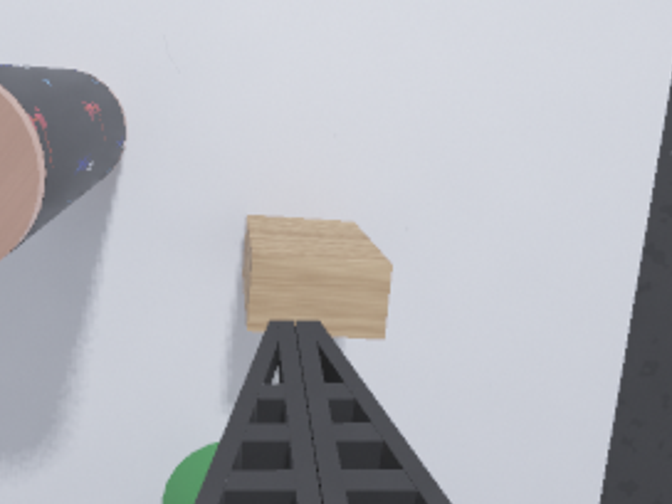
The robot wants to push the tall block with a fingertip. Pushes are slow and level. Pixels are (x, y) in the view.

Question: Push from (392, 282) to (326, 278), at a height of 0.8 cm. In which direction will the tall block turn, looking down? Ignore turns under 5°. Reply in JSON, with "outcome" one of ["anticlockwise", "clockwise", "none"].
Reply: {"outcome": "clockwise"}
